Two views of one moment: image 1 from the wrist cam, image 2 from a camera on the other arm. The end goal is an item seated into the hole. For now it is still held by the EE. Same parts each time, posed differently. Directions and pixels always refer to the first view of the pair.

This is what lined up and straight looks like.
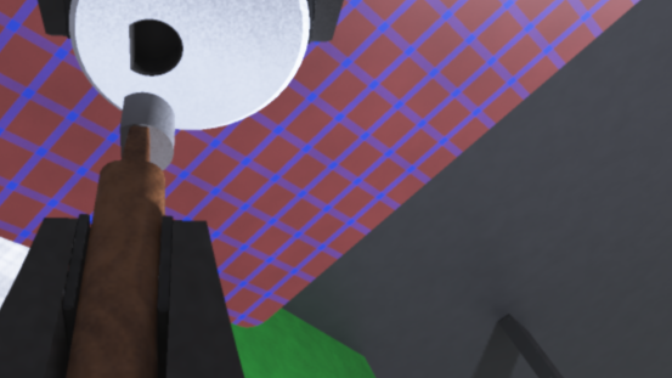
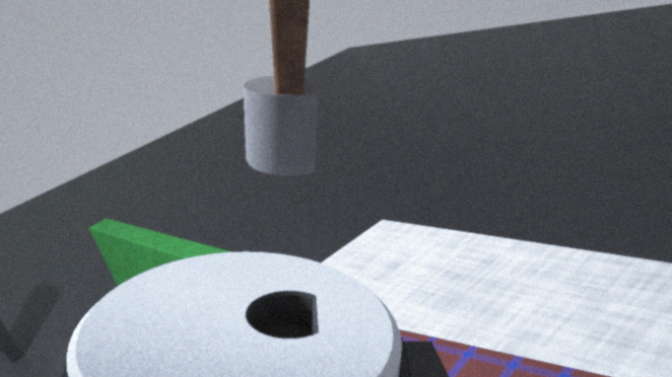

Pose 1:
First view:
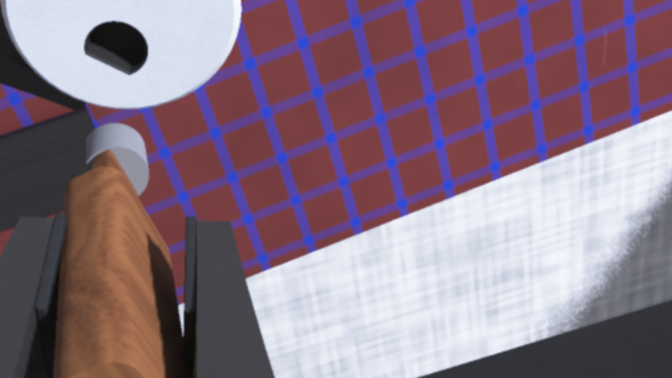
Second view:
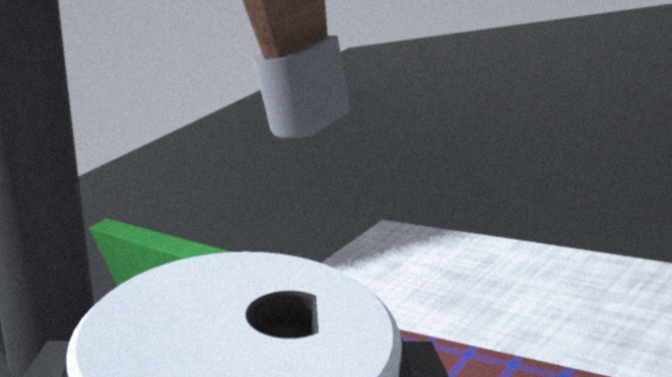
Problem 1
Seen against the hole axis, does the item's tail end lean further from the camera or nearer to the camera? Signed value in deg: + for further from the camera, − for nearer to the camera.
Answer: -12
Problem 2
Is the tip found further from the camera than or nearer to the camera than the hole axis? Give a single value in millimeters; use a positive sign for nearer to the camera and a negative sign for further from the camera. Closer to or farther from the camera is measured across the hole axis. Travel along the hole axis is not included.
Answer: -3.7
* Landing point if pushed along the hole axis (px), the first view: [126, 68]

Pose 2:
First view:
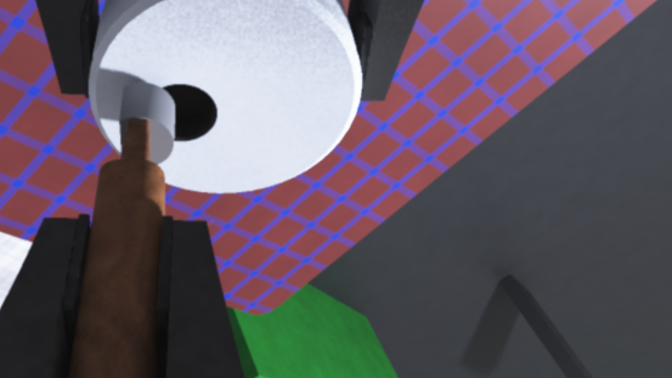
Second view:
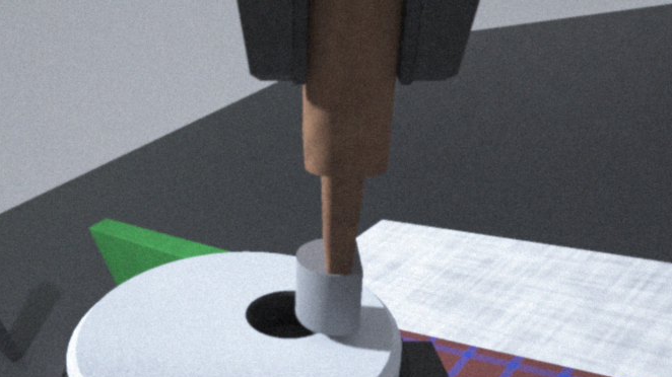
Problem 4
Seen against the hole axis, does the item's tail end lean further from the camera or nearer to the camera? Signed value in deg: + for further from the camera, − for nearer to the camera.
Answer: 0
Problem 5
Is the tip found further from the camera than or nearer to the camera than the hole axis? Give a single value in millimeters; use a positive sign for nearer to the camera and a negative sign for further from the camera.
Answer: 2.0
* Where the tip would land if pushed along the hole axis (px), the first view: [143, 101]

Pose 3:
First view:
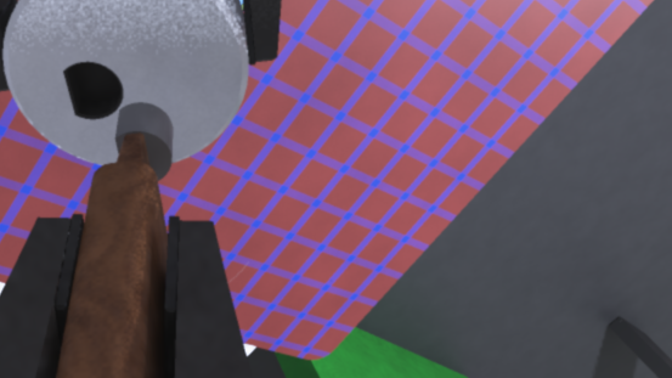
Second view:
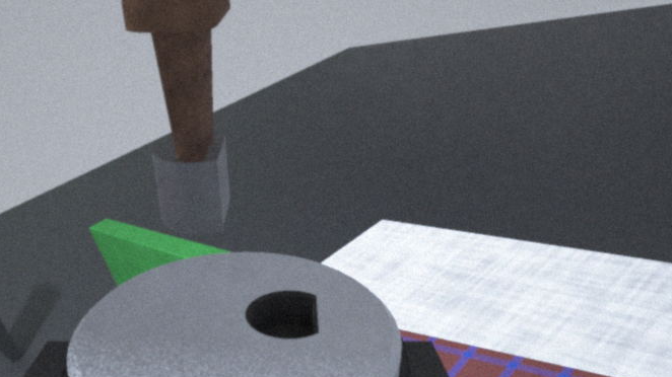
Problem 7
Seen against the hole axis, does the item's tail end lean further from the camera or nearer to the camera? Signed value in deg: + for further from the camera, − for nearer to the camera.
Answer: -1
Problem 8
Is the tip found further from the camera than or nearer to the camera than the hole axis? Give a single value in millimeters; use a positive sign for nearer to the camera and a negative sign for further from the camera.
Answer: 4.1
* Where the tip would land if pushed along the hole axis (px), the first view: [147, 82]
